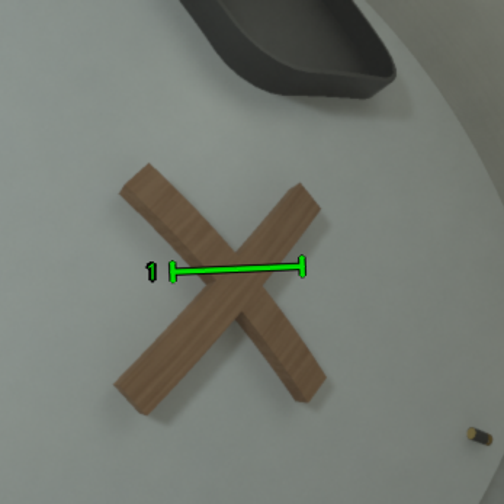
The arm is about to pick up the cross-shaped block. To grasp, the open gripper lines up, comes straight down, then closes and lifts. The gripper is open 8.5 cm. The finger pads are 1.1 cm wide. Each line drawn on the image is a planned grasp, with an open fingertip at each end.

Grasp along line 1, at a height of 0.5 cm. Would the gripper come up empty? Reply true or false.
false
